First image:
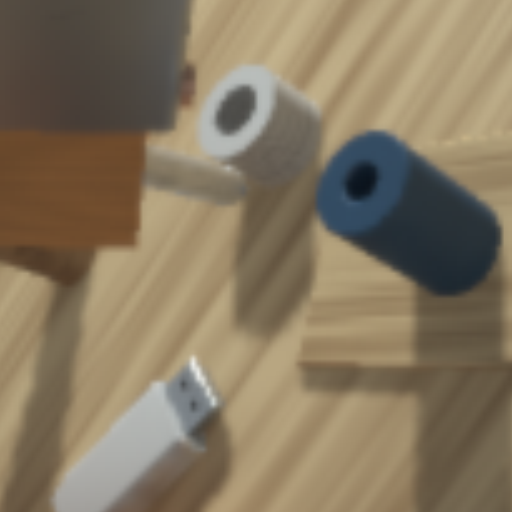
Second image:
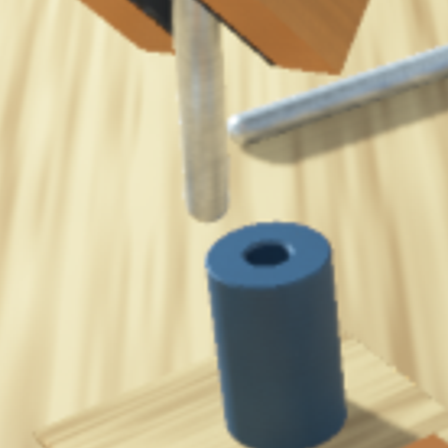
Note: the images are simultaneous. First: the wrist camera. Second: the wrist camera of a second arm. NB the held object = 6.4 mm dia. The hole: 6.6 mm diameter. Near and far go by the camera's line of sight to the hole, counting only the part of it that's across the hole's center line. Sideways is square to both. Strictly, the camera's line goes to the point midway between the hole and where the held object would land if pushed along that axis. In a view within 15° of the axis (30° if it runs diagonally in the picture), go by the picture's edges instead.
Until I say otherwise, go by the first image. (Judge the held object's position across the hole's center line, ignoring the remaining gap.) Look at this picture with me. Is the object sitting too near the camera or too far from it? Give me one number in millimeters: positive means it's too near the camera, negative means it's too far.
-7.8 mm
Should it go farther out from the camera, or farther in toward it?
Farther in toward the camera, 7.8 mm.
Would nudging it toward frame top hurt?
No
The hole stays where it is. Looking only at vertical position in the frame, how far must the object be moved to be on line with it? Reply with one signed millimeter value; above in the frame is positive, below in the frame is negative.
+11.3 mm
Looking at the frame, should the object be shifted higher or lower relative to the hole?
Higher
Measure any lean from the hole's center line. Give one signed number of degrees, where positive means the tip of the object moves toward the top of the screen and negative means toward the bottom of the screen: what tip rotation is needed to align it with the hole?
-11
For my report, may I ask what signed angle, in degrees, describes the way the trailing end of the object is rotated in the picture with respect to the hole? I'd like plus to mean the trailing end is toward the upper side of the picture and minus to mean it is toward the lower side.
-11°
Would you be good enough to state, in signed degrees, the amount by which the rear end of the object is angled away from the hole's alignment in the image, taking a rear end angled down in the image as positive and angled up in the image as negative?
+11°
